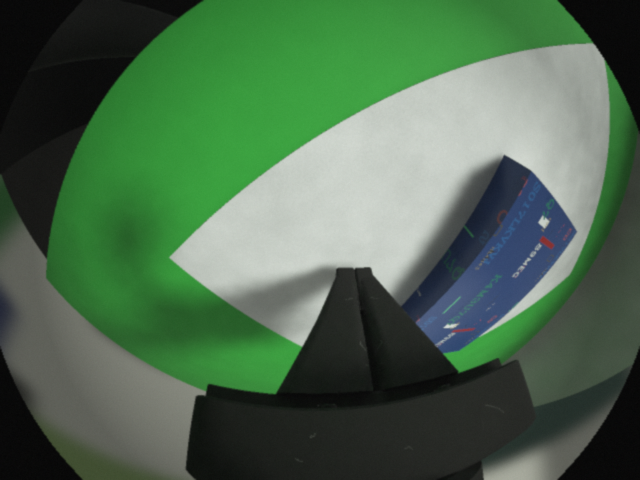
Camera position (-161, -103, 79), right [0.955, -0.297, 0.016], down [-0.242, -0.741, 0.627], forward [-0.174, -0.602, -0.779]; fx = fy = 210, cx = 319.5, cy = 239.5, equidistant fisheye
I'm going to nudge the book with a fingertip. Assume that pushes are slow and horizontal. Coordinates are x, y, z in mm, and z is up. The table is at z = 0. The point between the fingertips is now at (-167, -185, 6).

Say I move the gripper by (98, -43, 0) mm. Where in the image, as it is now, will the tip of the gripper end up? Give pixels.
(489, 275)

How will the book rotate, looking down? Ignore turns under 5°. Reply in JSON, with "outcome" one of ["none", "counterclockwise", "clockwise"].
{"outcome": "clockwise"}
